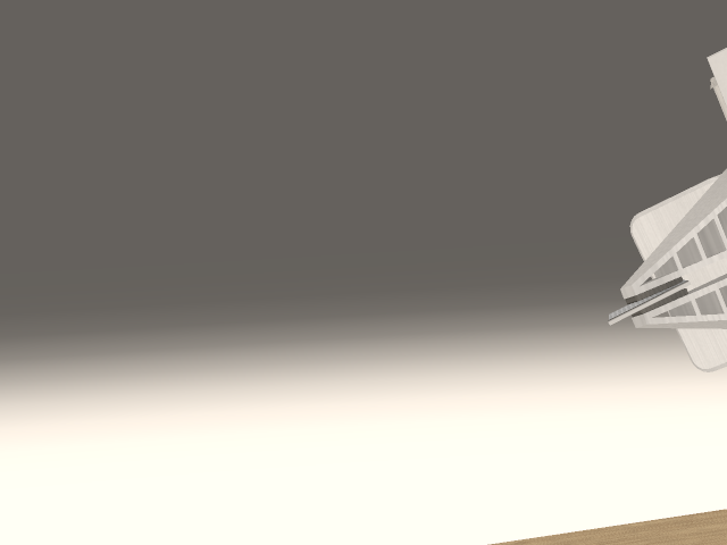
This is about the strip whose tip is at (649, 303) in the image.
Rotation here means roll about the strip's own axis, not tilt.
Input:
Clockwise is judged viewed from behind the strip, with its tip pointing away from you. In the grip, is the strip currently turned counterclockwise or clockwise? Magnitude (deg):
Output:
Clockwise, 6°
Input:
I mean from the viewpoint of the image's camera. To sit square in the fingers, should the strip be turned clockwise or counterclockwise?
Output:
Clockwise
